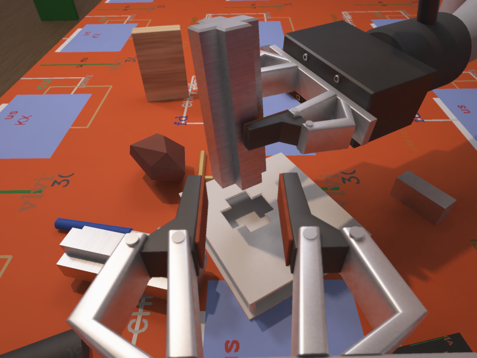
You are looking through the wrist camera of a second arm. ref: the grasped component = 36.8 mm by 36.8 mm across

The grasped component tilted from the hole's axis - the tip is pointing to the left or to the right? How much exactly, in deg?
4.4° right
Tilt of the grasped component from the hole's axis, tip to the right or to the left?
right
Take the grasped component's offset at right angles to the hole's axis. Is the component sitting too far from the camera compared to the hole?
No
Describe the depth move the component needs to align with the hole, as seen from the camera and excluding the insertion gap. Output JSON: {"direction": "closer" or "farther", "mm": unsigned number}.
{"direction": "farther", "mm": 6.1}
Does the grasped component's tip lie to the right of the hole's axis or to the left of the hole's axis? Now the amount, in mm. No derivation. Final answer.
6.4 mm left
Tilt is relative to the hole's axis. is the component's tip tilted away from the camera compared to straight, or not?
no
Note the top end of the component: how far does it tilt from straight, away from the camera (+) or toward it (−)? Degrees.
7.4°
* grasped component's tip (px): (239, 175)
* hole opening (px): (248, 210)
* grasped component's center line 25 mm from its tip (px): (236, 146)
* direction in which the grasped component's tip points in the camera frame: [0.09, 0.81, 0.58]
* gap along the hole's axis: 45.7 mm
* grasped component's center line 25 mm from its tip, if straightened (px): (239, 149)
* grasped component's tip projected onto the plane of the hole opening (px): (240, 215)
